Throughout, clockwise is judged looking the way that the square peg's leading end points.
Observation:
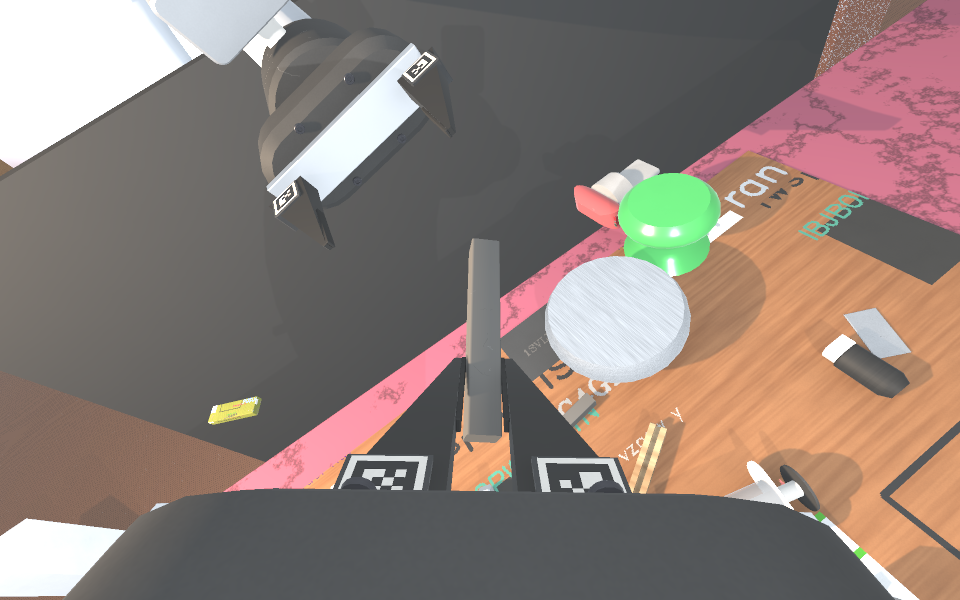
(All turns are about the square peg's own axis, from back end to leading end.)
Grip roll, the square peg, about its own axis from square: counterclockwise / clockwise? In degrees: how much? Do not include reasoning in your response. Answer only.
clockwise, 9 deg
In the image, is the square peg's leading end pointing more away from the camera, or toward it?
away
